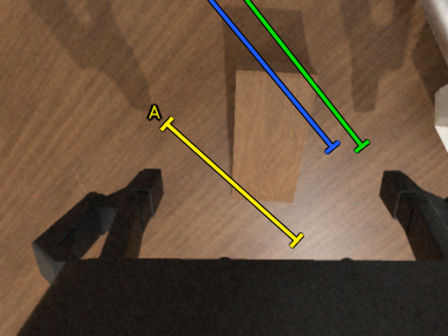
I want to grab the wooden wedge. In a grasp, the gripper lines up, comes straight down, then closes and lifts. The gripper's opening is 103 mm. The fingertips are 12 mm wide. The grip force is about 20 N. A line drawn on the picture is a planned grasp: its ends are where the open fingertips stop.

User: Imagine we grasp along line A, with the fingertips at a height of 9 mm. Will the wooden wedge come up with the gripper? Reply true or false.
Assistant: false
